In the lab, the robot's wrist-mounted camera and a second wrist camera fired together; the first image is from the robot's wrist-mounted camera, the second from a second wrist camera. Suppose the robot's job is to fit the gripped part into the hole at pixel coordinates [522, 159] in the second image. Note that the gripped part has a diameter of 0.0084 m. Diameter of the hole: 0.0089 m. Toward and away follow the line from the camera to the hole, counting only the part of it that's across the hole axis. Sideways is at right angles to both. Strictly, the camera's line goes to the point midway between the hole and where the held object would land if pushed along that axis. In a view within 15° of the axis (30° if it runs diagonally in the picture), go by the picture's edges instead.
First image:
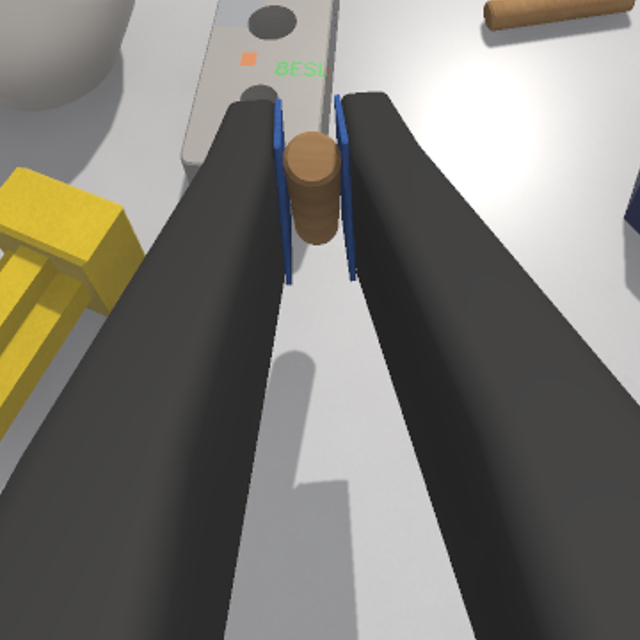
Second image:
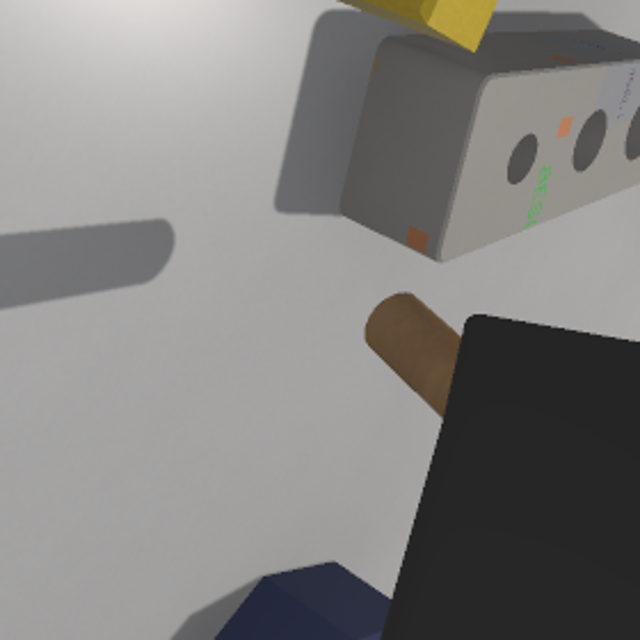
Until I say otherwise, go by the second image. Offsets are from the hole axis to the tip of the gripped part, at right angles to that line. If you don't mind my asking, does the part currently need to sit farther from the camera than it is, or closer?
farther
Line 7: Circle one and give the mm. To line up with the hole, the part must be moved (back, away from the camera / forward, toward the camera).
Back, away from the camera, 23.3 mm
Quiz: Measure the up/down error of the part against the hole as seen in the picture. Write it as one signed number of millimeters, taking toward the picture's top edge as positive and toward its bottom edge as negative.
-28.3 mm
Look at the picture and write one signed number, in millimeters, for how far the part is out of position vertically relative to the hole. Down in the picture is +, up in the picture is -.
+28.3 mm
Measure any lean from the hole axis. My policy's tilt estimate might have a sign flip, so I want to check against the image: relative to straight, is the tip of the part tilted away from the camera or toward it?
The tip is tilted away from the camera.
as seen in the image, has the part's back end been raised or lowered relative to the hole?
it's been lowered.
